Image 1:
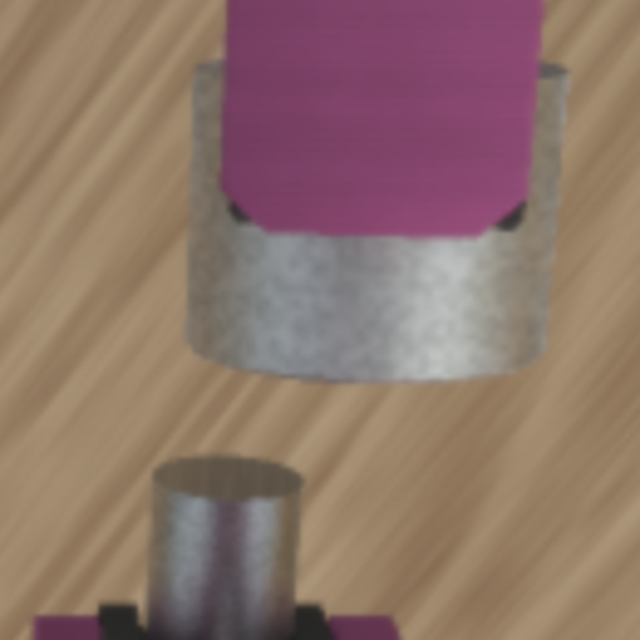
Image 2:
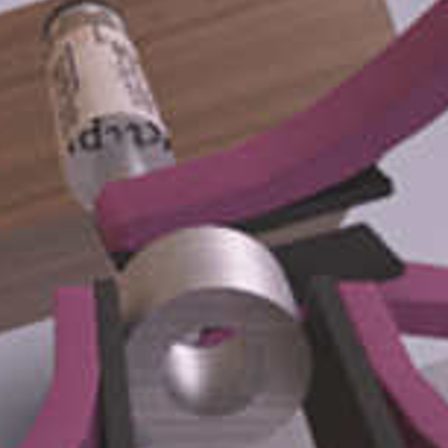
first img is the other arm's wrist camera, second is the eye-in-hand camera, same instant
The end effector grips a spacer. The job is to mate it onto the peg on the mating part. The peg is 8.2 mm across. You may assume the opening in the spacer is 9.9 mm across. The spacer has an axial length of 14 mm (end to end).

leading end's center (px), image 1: (362, 347)
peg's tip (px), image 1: (228, 477)
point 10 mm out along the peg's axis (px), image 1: (240, 293)
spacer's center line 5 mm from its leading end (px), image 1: (368, 248)
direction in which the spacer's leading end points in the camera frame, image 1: [0.01, 0.93, 0.36]
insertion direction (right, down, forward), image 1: [-0.01, 0.92, 0.40]
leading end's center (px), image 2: (200, 306)
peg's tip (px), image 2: (163, 329)
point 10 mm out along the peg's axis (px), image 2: (174, 372)
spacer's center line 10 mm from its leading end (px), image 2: (210, 353)
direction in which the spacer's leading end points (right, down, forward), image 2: [0.03, -0.47, 0.88]
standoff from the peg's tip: 8 mm
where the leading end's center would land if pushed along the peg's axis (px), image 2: (189, 273)
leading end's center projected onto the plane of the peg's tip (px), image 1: (348, 502)
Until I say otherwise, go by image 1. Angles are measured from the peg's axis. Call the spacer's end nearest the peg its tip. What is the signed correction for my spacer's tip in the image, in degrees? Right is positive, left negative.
-2°
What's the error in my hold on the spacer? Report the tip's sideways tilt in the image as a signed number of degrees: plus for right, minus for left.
2°
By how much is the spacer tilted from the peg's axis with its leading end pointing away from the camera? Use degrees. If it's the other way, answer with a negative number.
-2
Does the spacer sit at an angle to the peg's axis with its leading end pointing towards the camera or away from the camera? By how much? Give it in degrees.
2 degrees towards
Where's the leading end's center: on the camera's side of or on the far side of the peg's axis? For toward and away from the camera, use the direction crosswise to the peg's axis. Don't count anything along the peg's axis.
camera's side
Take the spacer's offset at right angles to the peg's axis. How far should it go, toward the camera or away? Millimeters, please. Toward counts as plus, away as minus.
-3 mm
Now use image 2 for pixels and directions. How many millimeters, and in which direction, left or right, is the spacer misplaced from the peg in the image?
4 mm, right
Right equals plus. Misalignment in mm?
4 mm
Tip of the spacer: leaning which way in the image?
Right
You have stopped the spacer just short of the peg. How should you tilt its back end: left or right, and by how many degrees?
Right, 3°
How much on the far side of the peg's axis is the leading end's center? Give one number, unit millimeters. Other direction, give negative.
-6
